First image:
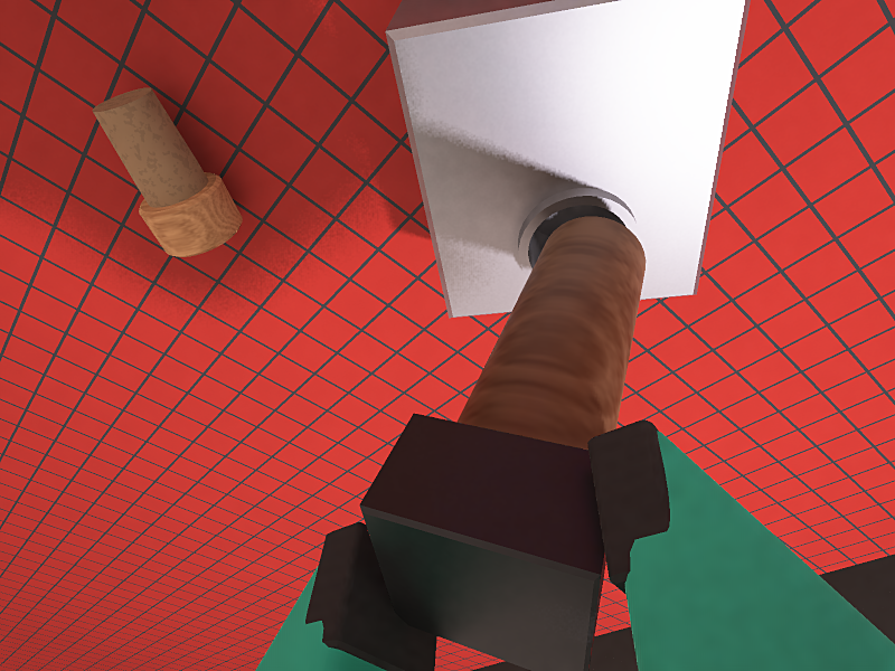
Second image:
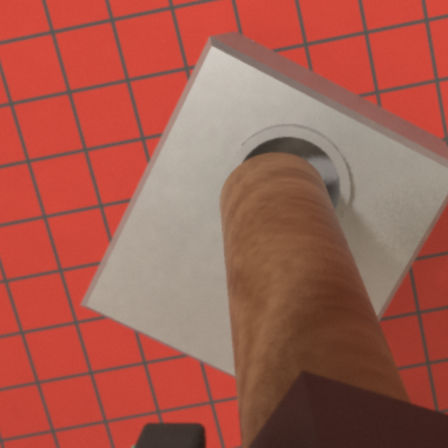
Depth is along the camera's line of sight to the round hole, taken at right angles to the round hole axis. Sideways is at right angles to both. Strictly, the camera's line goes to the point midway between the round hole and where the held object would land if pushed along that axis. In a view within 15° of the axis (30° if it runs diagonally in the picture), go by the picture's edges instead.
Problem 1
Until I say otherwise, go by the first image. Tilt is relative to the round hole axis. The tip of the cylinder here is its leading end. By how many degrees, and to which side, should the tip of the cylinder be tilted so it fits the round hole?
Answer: 16° to the left
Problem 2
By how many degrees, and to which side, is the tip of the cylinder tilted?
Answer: 16° to the right
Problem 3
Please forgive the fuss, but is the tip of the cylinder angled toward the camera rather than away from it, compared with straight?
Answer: No
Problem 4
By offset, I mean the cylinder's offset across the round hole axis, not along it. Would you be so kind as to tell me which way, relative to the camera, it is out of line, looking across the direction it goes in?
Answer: Toward the camera
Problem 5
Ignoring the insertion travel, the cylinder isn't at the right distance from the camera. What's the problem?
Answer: It's too close to the camera.
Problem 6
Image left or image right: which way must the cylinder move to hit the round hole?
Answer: Image left
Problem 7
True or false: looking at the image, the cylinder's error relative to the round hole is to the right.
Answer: True
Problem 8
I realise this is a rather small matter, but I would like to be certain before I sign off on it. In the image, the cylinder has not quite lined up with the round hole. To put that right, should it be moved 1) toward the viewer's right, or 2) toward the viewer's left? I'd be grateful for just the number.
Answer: 2
